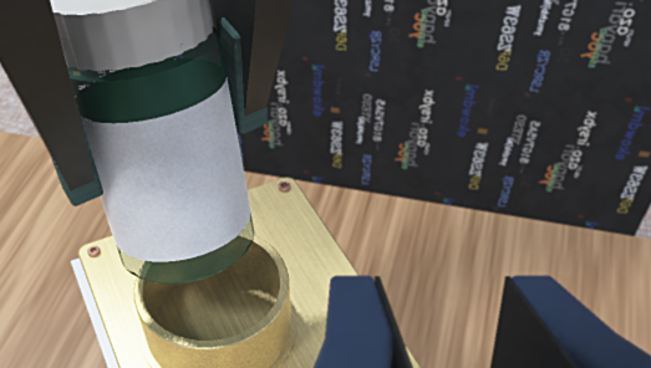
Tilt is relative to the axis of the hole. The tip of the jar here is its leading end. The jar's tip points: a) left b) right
b
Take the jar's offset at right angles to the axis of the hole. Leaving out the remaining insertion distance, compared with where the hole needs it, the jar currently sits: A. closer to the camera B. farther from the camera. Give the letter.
B
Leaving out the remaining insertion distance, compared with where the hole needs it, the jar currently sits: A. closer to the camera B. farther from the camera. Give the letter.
B
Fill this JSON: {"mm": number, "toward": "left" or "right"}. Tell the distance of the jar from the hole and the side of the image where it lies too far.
{"mm": 4.4, "toward": "left"}
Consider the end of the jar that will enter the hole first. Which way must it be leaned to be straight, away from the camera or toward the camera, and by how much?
Away from the camera, 15°
